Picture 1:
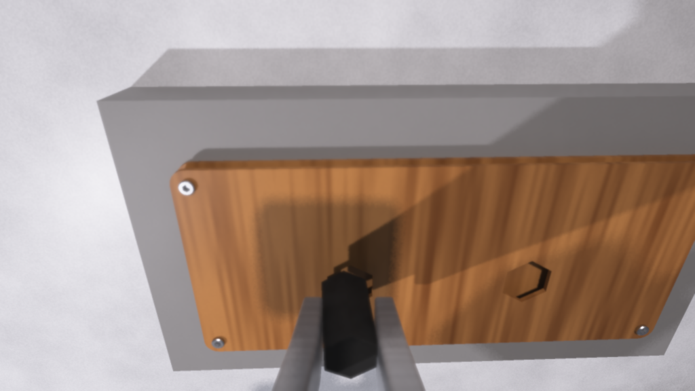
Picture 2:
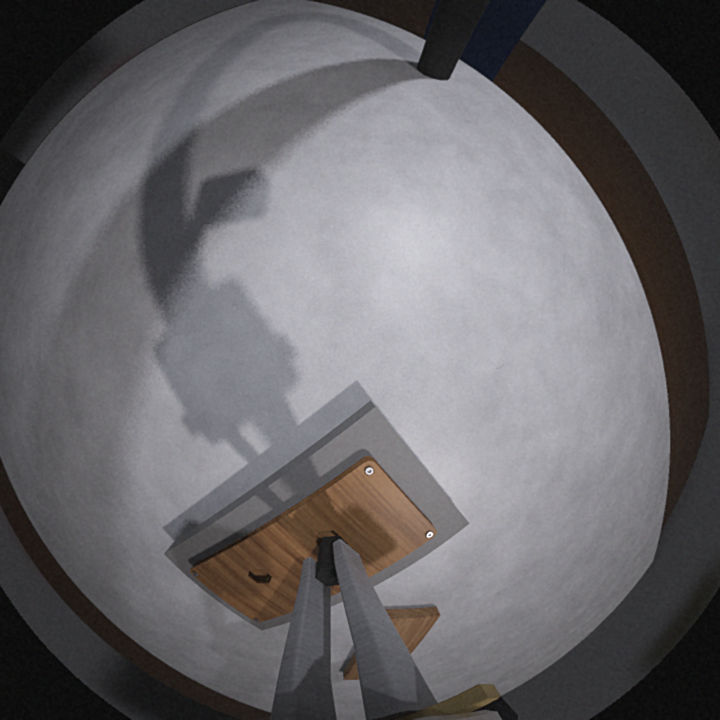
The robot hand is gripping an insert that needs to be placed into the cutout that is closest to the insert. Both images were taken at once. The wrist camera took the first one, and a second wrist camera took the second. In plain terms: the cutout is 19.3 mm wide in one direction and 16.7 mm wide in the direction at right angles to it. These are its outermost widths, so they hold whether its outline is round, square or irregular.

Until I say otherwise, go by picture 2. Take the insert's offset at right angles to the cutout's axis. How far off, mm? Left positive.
-3.2 mm

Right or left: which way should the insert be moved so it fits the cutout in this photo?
left

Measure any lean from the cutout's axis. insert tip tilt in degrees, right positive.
3

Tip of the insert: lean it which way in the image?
Left
